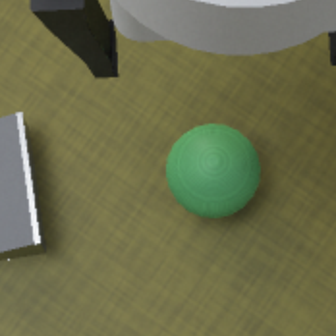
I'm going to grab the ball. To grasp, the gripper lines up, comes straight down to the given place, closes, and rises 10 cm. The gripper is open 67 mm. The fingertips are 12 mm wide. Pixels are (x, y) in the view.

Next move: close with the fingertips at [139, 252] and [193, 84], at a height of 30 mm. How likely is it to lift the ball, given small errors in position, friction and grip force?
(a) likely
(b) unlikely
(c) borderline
b
